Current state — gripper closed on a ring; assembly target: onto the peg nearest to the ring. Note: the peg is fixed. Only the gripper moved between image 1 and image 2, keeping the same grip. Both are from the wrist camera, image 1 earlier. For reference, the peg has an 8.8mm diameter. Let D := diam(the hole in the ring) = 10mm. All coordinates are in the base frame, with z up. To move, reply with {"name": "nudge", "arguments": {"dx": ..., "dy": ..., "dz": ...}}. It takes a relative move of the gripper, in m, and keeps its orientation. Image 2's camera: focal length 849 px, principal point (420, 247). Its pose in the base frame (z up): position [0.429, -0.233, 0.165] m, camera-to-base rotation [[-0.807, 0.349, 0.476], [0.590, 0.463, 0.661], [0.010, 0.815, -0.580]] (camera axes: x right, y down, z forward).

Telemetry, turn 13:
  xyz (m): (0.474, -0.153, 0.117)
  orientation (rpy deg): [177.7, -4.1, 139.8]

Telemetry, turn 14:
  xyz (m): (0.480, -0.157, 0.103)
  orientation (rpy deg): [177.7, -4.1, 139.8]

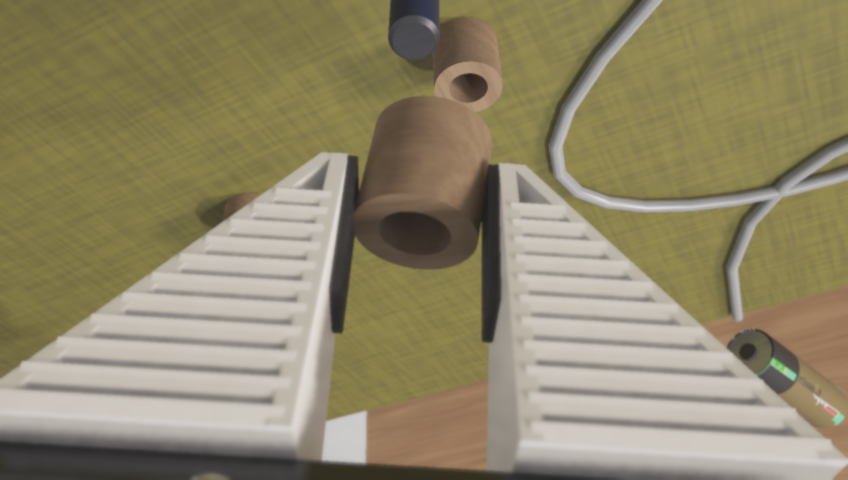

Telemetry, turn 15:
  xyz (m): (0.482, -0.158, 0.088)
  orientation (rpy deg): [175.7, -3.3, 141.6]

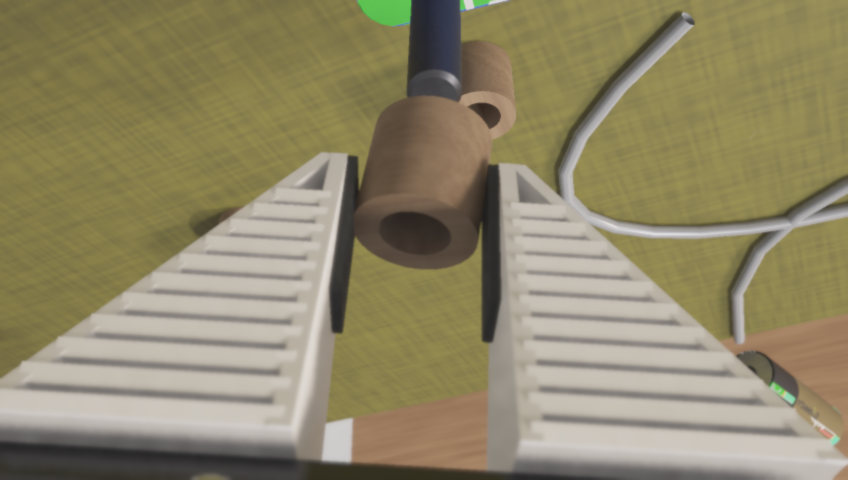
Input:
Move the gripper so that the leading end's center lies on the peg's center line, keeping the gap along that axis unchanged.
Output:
{"name": "nudge", "arguments": {"dx": 0.001, "dy": 0.001, "dz": 0.000}}
